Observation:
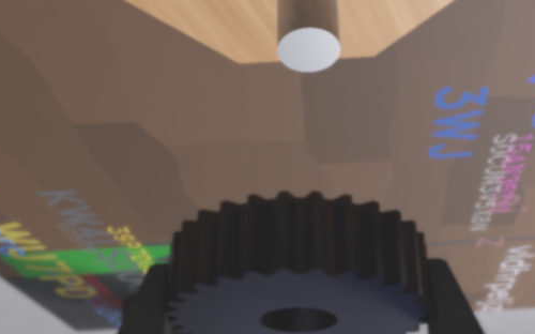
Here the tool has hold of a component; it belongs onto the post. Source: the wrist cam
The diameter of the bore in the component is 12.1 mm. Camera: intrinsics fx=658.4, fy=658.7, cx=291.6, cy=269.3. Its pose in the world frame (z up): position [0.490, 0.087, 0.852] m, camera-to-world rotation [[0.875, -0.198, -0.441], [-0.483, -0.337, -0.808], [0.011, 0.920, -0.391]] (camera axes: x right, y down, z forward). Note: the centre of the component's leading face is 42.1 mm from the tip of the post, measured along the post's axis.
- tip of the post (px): (308, 50)
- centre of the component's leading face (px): (298, 253)
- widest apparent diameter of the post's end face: 63 px
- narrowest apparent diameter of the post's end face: 44 px
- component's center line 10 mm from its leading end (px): (298, 312)
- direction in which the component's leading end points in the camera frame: [0.00, -0.92, 0.39]
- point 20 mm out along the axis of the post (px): (311, 141)
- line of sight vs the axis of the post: 49 degrees
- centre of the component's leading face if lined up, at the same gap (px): (314, 256)
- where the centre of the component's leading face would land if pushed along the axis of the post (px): (294, 46)
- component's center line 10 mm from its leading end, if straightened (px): (299, 312)

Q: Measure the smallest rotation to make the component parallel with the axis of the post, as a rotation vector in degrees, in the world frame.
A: [0, 1, 0]

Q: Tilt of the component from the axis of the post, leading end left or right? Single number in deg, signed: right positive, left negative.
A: +1

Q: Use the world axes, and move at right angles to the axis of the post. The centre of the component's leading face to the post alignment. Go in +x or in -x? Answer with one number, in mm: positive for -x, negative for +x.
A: -1.8

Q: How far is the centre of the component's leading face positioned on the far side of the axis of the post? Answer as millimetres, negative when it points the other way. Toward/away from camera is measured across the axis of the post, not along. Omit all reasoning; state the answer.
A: -1.2

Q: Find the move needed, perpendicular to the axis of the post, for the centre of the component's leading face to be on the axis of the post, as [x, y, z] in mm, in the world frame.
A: [1.8, -2.2, 0.0]

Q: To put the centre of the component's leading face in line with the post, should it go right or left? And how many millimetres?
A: 2.6 mm right

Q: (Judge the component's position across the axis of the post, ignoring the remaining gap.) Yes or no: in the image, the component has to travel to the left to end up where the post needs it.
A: No

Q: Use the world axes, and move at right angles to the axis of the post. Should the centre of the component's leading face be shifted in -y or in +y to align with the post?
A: -y

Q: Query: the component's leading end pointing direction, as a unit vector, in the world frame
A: [0.01, -0.01, -1.00]
